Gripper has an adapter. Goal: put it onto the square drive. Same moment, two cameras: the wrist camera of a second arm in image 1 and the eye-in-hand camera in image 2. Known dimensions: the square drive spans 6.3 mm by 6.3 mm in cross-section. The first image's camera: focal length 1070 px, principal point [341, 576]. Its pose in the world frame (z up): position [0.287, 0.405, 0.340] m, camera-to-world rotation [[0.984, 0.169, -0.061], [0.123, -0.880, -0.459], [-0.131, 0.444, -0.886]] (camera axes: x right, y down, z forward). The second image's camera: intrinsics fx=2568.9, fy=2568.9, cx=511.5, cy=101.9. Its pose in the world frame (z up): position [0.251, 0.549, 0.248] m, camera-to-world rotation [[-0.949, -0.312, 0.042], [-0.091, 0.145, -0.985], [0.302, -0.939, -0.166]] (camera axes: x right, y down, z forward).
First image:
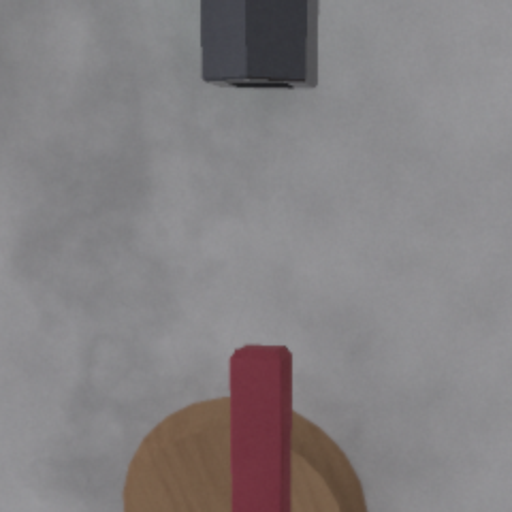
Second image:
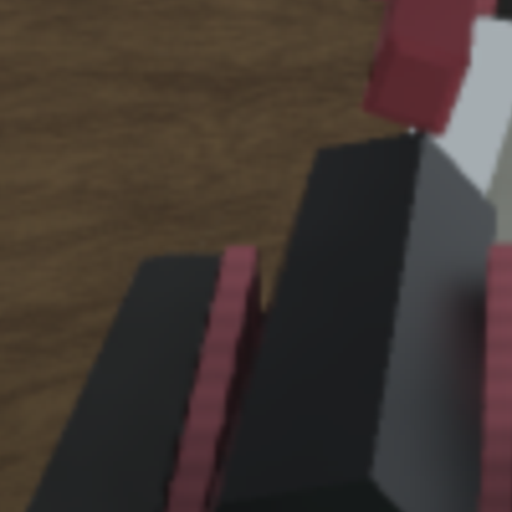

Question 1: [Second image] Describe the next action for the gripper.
It's lined up and straight, so slide it straight on.

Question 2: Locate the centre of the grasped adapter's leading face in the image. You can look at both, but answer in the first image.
[260, 84]

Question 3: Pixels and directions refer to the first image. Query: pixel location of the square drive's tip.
[261, 347]

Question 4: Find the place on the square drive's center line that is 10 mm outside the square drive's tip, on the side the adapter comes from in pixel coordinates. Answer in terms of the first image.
[261, 259]

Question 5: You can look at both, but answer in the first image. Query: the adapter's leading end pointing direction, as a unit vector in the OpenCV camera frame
[-0.02, 0.94, 0.34]

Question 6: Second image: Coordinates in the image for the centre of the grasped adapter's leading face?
[390, 226]

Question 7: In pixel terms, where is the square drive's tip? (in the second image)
[415, 88]

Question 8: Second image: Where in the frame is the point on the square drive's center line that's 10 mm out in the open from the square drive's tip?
[407, 131]

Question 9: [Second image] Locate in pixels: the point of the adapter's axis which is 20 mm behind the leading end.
[367, 352]

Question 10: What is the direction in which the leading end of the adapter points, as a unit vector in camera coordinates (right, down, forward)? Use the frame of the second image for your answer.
[0.01, -0.29, 0.96]

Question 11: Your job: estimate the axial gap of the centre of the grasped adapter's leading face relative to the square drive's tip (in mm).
28

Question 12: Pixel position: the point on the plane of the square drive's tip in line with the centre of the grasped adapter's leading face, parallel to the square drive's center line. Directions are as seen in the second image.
[414, 89]

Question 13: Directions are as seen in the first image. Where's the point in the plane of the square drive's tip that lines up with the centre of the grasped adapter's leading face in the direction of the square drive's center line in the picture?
[261, 347]
